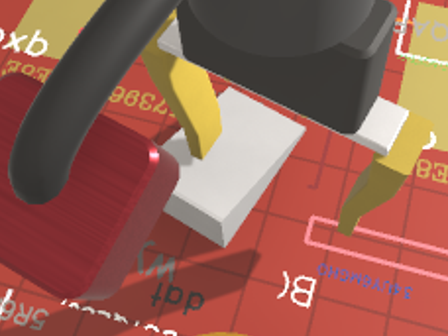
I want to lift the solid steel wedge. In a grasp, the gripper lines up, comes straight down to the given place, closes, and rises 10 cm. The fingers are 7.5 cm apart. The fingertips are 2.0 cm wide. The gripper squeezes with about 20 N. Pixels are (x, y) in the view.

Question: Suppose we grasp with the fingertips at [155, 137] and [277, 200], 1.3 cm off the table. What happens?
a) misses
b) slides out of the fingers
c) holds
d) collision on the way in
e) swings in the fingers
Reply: c
